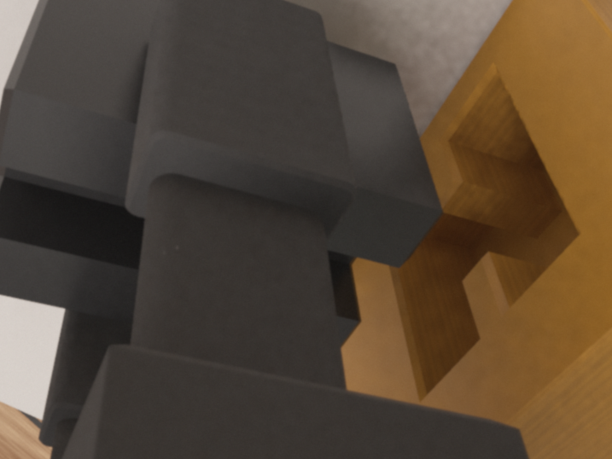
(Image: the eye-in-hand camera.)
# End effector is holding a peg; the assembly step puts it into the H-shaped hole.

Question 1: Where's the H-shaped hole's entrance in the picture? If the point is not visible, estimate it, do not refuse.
(457, 228)
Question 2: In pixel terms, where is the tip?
(368, 213)
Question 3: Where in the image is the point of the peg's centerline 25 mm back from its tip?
(212, 170)
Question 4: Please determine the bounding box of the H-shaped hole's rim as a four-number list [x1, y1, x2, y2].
[386, 74, 562, 386]
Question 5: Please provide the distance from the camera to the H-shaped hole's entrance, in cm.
12.3 cm
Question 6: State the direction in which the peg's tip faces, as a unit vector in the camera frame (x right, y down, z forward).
[0.93, 0.25, 0.26]
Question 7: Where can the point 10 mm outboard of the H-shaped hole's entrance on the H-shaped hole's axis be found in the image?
(402, 213)
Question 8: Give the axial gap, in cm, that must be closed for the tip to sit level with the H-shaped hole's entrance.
1.63 cm
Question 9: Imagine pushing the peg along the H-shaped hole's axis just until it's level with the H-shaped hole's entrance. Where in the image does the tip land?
(460, 238)
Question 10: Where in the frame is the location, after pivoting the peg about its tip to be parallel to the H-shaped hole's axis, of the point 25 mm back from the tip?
(212, 170)
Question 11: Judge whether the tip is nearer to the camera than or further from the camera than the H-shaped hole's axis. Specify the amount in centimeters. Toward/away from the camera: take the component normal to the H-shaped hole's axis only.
0.16 cm nearer
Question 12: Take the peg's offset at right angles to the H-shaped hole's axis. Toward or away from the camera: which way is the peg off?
Toward the camera
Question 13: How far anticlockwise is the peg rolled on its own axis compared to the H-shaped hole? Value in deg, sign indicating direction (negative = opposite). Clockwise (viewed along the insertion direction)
0
